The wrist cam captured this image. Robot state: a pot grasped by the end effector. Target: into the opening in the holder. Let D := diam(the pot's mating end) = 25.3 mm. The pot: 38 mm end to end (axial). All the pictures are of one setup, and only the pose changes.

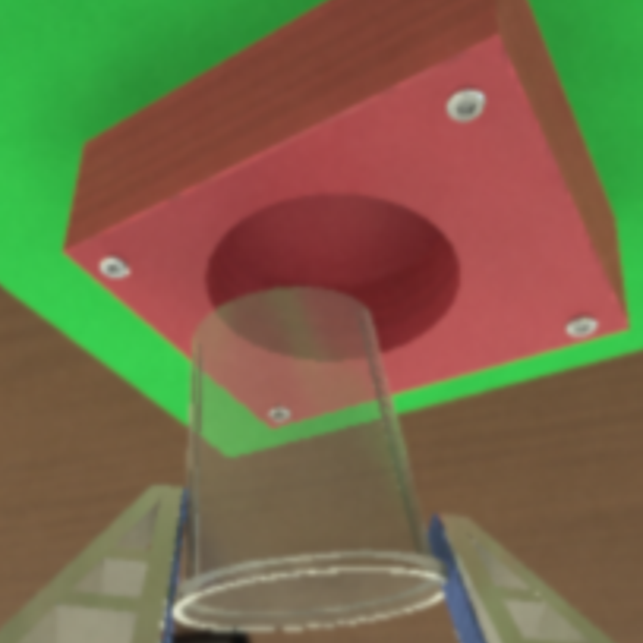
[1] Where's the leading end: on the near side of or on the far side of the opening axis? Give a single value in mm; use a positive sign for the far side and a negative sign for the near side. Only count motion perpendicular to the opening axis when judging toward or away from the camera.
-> -0.9

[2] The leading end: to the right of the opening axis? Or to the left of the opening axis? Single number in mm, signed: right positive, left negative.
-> -6.6

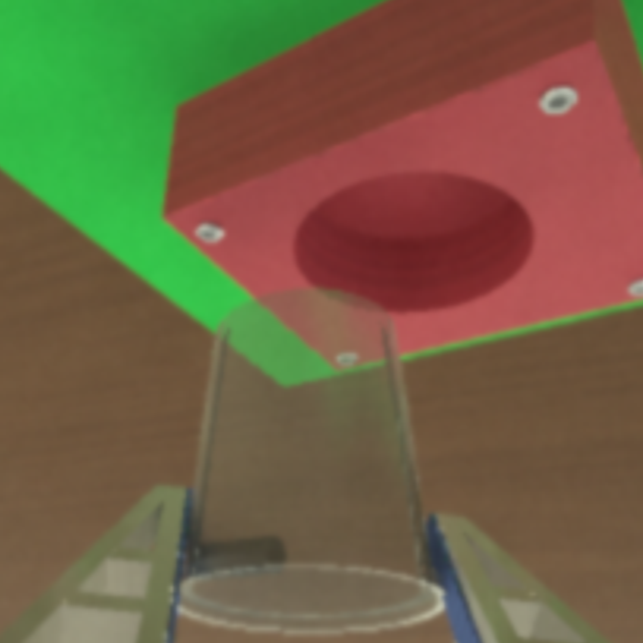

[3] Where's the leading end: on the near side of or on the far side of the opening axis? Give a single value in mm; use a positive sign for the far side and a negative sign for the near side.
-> -9.8

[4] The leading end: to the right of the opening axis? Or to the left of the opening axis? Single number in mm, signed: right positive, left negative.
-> -14.7

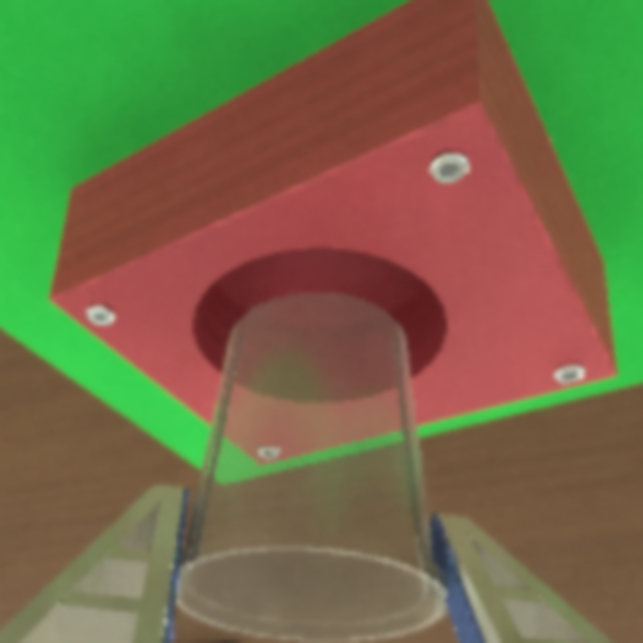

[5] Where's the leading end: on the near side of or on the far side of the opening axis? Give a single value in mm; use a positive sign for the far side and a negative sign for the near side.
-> 0.0

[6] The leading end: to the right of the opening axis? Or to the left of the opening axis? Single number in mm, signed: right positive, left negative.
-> 0.0
